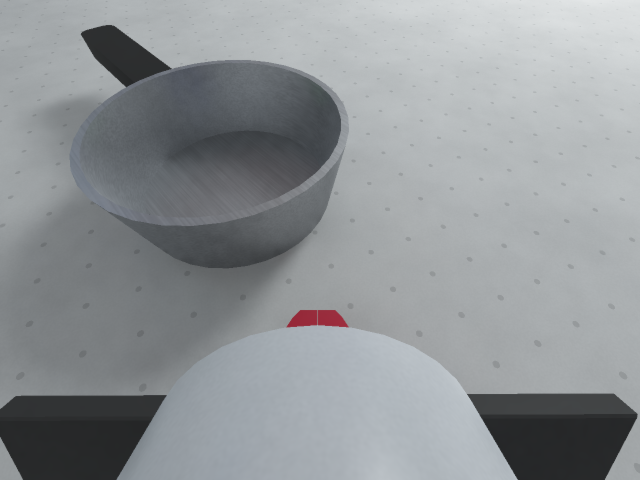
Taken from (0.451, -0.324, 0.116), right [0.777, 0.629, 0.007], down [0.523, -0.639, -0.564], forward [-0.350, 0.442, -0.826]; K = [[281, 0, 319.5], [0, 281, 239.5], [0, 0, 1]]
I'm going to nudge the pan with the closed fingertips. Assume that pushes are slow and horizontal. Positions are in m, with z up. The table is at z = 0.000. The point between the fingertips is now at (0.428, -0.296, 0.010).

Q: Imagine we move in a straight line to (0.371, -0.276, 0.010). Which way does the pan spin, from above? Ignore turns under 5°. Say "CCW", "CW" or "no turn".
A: no turn

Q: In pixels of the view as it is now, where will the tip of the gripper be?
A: (252, 213)
